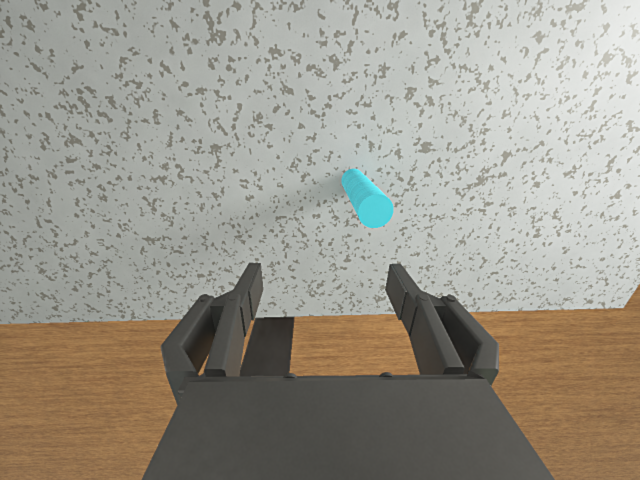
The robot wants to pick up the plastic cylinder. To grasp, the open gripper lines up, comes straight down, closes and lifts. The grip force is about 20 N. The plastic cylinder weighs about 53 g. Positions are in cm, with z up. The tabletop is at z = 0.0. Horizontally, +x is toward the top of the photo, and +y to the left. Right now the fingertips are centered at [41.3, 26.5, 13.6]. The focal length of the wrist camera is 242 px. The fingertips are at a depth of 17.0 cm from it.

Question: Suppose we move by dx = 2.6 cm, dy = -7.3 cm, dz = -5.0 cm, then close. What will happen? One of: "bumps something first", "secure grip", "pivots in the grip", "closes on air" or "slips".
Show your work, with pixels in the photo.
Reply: Open fingertips: [357, 215] and [458, 217]
Their height above the table: 8.6 cm
Way in: a finger hits the plastic cylinder at [362, 213].
Answer: bumps something first
